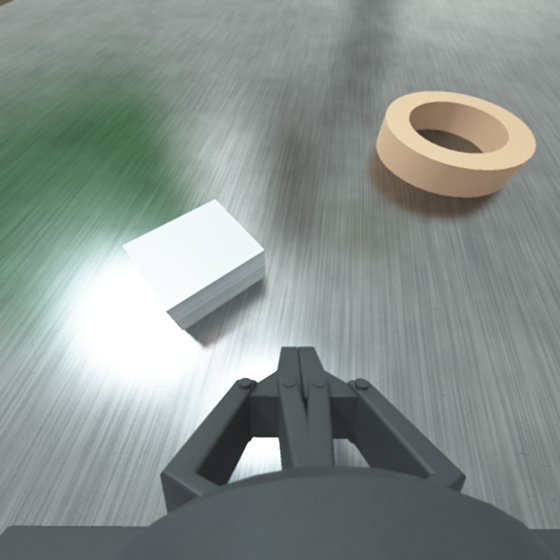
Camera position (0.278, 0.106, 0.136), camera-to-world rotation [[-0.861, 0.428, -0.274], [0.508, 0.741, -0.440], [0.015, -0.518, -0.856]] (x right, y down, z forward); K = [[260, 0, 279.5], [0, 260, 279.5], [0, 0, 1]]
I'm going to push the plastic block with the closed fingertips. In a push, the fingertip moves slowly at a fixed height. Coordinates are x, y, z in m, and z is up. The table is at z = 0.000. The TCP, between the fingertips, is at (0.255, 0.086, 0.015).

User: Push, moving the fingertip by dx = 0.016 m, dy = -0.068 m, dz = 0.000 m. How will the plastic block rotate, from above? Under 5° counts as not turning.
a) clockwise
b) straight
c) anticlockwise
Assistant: b

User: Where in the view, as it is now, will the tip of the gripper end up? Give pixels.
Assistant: (207, 270)
